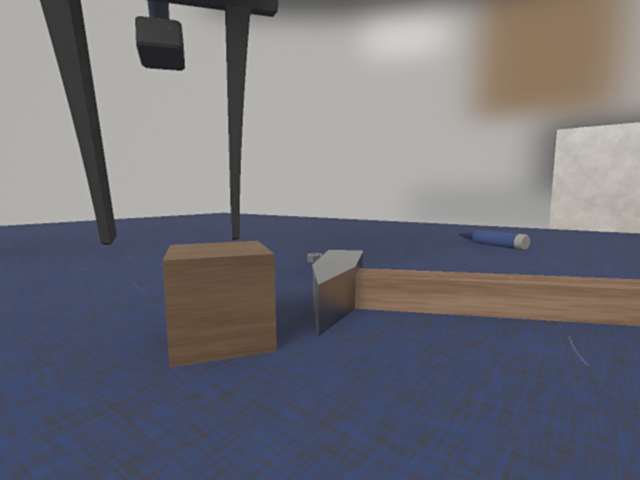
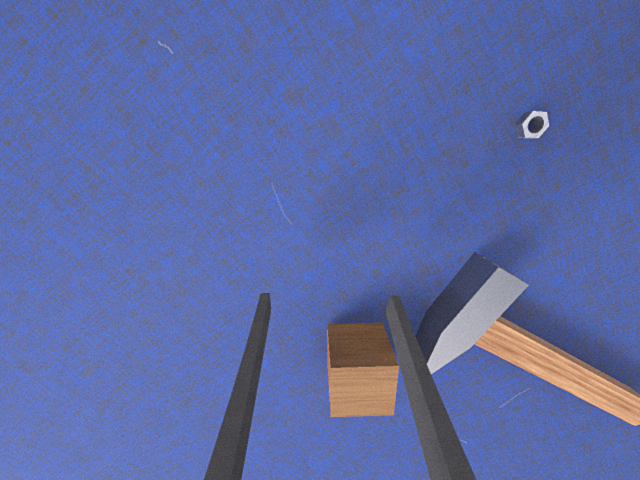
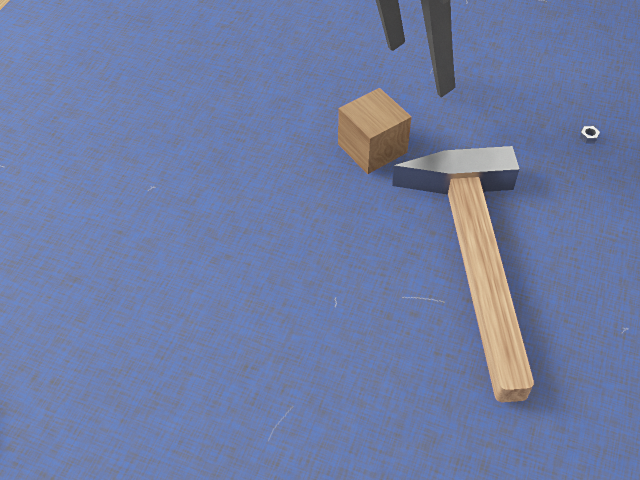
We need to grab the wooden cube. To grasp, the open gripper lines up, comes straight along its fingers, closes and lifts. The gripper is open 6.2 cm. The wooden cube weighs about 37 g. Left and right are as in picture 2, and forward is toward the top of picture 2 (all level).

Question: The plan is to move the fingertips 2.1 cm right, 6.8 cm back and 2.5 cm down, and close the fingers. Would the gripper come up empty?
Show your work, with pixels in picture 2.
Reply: Open fingertips: (312, 363) and (399, 364)
Their height above the table: 1.2 cm
Way in: clear.
The fingers overlap it by 3.0 cm from their tips.
Width at the pads: 4.0 cm
Once gripped, the pads press on it head-on.
Weight: about 37 g
Center of mass: (358, 366)
The pads can hold that.
Answer: No.
